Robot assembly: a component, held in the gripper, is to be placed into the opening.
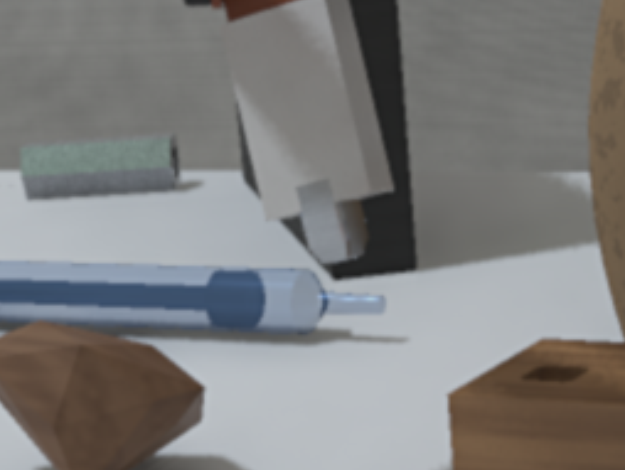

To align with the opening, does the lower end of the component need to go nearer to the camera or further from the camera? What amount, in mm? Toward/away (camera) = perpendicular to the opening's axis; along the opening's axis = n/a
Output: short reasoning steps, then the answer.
Leading end at [342, 259], opening at [555, 373]
Gap along the axis ≈ 13.0 mm
Pushed straight in, it lands at [351, 363]
Its miss has a component of 24.5 px further from the camera
Scale that way ≈ 2.08 px/mm
Offset = 24.5 / 2.08 = 11.8 mm
Answer: nearer, 11.8 mm
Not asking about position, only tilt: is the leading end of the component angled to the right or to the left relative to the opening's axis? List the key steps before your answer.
Leading end at [342, 259]
30 mm back along its center line: [285, 18]
If it were straight, that would be at [322, 11]
The difference has a component of 41.1 px to the left
At about 8.36 px/mm, that's 41.1 / 8.36 = 4.9 mm
Its rear end leans asin(4.9 / 30) = 9° that way, so its leading end points to the right
Answer: right
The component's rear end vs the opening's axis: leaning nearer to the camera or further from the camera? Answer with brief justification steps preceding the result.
If it were straight, the component would be seen about 79° from end-on
It's seen about 92° from end-on
Its rear end leans 92 - 79 = 13° further from the camera, so its leading end points nearer to the camera
Answer: further
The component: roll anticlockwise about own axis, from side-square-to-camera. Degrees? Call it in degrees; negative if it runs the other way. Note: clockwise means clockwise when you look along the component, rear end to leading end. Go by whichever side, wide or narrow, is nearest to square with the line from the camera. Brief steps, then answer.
Across its leading end, its midline runs from [329, 263] to [356, 256]
Square to the camera, that would run from [327, 263] to [358, 255]
So it's rolled about 30° clockwise
Answer: -30
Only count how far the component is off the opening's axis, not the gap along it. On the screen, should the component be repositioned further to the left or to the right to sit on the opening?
It should be repositioned further to the right.
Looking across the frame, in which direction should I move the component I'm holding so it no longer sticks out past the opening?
To the right.
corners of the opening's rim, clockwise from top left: [517, 379], [540, 365], [592, 367], [570, 382]
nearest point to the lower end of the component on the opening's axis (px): [548, 265]
